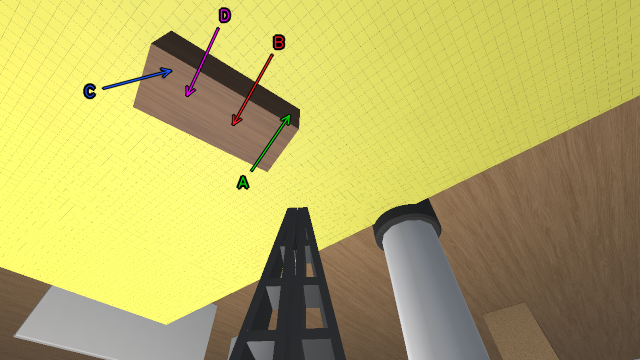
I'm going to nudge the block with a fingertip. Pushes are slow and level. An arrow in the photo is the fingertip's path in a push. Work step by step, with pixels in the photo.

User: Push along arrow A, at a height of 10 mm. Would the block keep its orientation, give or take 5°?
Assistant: Center of mass: (224, 108)
Path: (251, 170) to (289, 115)
Looking along the push, its line passes 55 mm right of the center of mass.
Pushing on the right turns it counterclockwise.
Answer: No.
